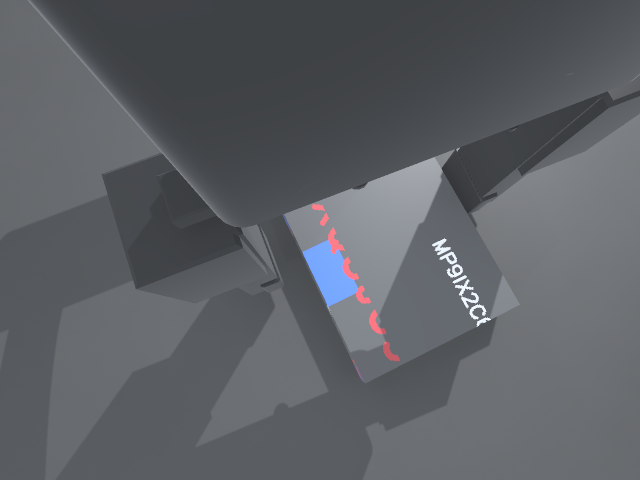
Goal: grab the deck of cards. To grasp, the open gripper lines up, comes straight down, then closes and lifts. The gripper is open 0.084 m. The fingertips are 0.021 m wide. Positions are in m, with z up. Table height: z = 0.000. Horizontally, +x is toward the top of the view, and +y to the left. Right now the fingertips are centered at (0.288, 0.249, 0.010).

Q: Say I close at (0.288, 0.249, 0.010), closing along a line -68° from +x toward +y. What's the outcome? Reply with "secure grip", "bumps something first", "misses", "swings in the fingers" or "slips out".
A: secure grip
